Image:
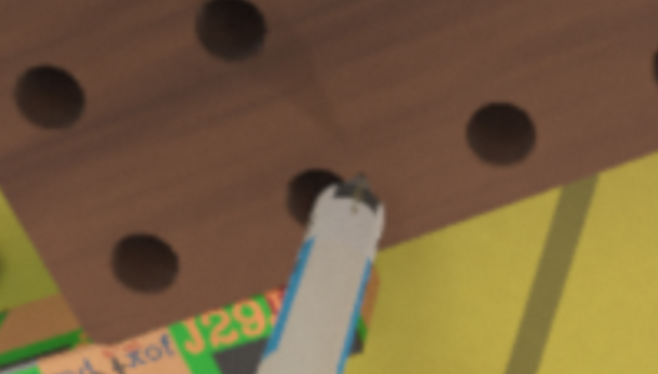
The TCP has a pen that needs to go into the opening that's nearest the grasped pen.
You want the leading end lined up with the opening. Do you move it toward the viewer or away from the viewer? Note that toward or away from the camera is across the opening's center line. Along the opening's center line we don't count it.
Away
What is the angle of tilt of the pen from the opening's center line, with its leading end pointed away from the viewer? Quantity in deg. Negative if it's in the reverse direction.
0
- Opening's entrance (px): (319, 200)
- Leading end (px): (361, 175)
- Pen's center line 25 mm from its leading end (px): (335, 258)
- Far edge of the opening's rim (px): (310, 229)
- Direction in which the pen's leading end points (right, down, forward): [0.00, -0.42, 0.91]
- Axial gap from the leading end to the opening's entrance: 3.5 mm
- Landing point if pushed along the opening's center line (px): (364, 165)
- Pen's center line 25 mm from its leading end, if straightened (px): (336, 258)
